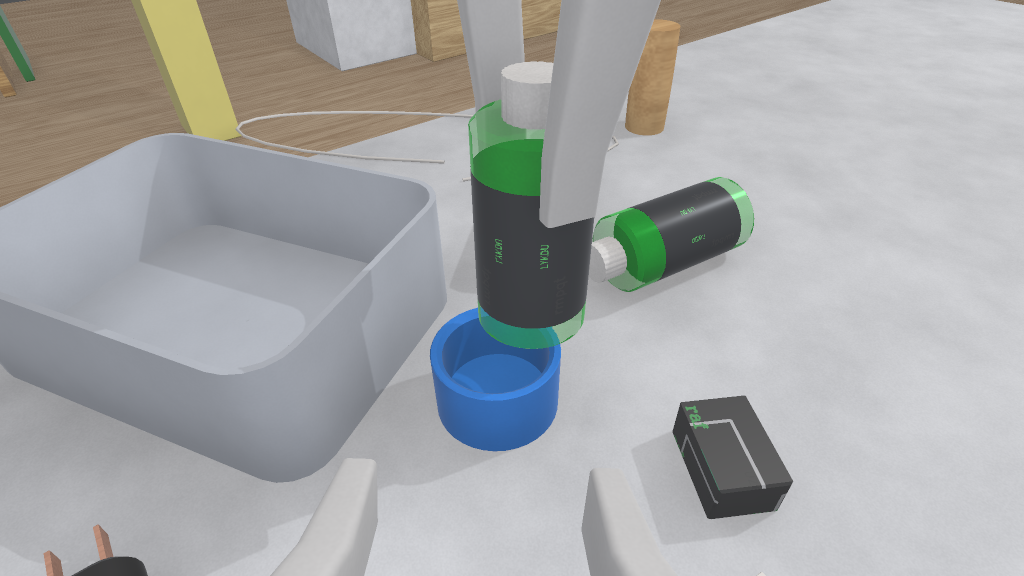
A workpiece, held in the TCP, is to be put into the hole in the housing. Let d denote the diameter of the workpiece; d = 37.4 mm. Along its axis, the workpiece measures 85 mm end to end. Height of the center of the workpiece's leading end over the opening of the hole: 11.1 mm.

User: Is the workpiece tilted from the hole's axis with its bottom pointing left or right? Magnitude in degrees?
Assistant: Left, 0.4 deg

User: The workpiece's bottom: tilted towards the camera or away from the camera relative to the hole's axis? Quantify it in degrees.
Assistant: Towards, 1.9 deg

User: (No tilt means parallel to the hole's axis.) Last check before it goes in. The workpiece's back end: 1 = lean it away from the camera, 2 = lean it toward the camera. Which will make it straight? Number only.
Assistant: 2

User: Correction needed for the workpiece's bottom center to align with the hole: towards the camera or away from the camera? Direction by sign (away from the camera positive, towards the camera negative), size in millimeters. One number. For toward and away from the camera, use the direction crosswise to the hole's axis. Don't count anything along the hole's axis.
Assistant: -5

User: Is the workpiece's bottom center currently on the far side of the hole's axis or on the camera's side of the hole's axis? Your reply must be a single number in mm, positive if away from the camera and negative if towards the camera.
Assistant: 5

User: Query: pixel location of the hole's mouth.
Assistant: (495,348)

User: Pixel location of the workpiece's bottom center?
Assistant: (531,316)

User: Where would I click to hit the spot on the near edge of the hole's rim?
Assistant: (494,389)

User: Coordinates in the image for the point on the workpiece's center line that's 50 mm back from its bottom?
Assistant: (533,190)

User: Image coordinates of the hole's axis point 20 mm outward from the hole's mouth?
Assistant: (493,306)

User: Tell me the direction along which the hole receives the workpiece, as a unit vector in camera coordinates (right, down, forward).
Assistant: [0.01, 0.77, 0.64]

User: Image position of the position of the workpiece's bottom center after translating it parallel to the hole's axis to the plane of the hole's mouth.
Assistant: (530,338)

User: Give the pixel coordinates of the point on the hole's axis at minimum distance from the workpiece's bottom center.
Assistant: (494,325)

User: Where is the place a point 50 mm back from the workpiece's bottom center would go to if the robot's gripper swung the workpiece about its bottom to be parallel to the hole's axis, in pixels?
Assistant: (532,193)
